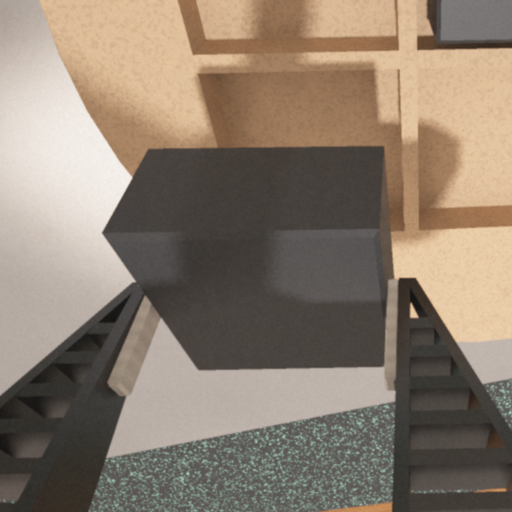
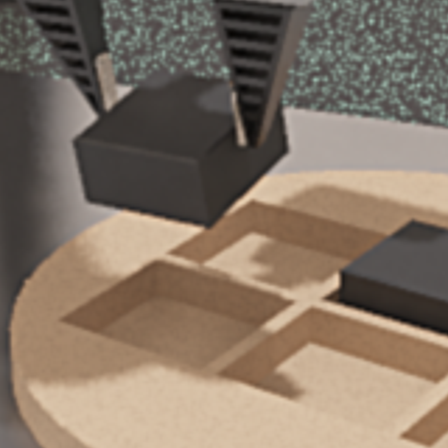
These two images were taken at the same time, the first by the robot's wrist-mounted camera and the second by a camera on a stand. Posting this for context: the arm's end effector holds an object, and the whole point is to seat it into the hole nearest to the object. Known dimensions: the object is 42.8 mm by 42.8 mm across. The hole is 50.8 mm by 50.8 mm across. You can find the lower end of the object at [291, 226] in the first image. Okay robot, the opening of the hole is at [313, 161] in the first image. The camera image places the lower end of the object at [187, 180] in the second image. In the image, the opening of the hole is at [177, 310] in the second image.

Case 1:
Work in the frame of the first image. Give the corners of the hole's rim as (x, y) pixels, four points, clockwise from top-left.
[197, 73], [399, 69], [404, 231], [242, 238]
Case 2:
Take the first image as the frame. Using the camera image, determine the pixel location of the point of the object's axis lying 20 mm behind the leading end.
[274, 301]
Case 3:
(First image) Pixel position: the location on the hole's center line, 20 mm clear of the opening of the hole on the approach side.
[305, 198]
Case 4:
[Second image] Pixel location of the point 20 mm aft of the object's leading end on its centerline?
[176, 121]
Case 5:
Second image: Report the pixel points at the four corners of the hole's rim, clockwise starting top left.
[57, 320], [156, 258], [297, 301], [201, 369]
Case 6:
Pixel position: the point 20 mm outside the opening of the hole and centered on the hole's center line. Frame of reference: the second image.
[177, 250]
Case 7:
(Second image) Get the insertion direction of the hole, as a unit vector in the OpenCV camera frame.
[0.08, 0.91, 0.42]
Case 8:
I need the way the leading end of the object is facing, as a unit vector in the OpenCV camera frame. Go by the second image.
[0.25, 0.83, 0.49]
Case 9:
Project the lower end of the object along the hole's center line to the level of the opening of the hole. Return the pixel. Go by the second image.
[187, 303]
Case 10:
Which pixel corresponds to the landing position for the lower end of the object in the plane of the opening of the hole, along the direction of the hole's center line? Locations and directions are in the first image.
[310, 143]
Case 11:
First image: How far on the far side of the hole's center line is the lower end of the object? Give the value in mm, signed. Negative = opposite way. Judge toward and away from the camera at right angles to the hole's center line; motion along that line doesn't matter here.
-5
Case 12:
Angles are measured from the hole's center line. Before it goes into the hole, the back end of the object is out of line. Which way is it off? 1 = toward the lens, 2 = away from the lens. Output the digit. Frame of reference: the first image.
2
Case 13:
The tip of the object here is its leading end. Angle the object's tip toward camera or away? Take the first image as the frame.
away
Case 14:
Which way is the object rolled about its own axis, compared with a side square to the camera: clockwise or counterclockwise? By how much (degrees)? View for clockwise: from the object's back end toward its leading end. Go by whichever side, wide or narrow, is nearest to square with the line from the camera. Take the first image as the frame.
Counterclockwise, 20°
